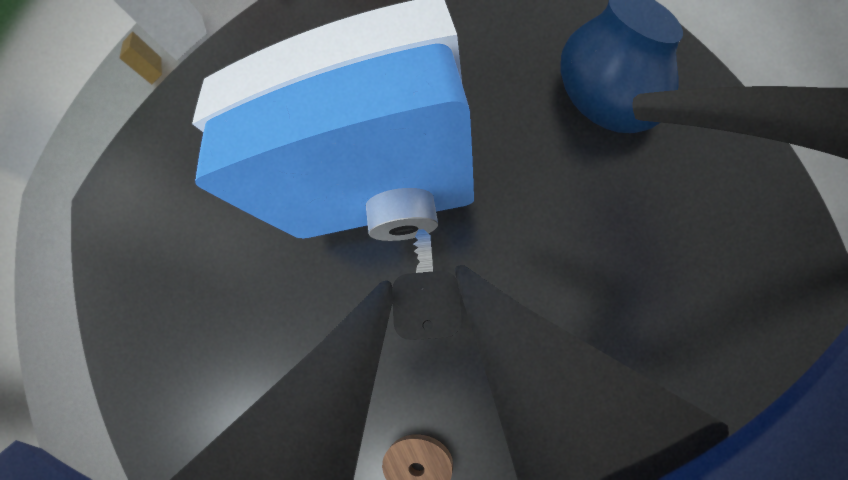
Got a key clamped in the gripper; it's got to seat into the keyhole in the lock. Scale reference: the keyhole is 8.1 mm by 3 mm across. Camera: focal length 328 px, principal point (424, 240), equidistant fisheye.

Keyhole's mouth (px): (403, 230)
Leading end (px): (421, 230)
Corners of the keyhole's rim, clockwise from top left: (394, 231), (411, 227), (412, 229), (395, 233)
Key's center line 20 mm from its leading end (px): (424, 276)
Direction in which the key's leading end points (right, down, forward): [-0.07, -0.95, 0.32]
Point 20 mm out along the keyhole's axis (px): (409, 274)
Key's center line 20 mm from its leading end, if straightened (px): (428, 276)
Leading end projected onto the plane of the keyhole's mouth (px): (419, 222)
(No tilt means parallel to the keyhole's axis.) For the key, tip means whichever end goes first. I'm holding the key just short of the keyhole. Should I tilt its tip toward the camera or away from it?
Toward the camera.
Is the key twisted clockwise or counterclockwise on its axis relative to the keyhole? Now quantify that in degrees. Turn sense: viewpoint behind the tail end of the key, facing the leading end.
4 degrees clockwise
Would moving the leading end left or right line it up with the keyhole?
Left
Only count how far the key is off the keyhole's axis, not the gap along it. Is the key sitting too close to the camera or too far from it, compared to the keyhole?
Too close
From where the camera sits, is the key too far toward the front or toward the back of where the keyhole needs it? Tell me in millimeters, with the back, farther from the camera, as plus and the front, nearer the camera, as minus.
-8.3 mm
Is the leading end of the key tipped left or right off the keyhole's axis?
Right
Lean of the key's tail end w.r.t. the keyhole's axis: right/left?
Left
